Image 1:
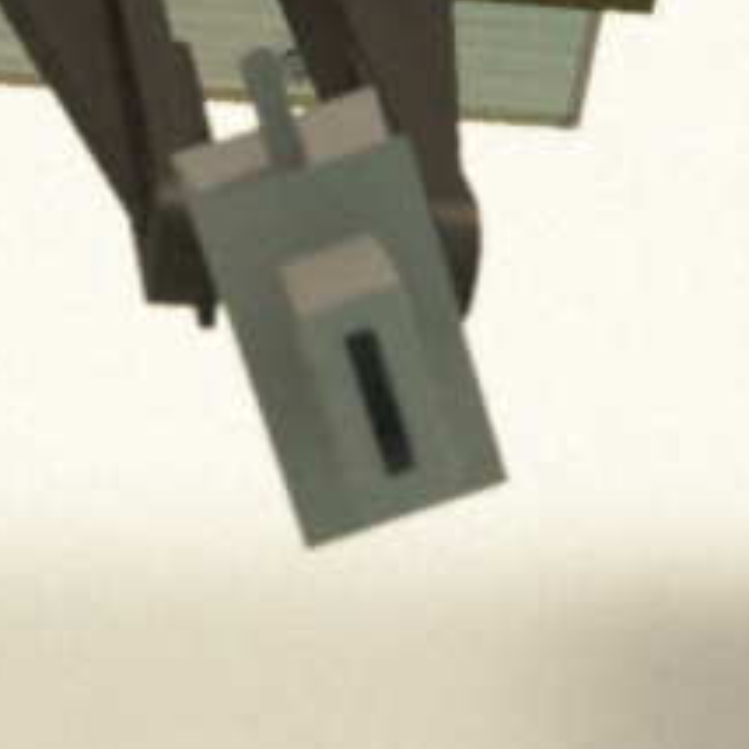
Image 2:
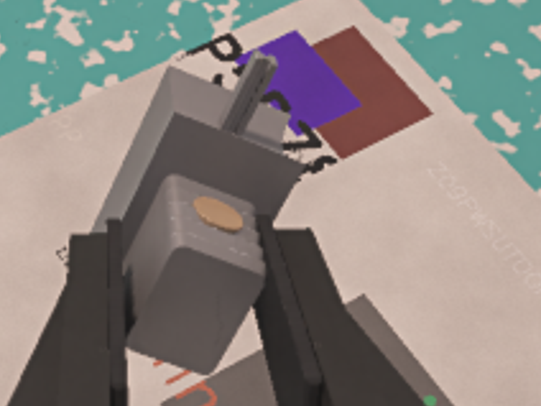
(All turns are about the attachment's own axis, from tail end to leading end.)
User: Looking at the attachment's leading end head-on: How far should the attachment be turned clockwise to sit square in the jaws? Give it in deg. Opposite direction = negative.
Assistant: 24.1

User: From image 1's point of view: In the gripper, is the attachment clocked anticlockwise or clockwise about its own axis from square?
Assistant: anticlockwise

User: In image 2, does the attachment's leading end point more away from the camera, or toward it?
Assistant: away

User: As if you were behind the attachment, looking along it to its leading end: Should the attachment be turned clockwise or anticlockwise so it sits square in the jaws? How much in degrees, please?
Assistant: anticlockwise, 24.1°
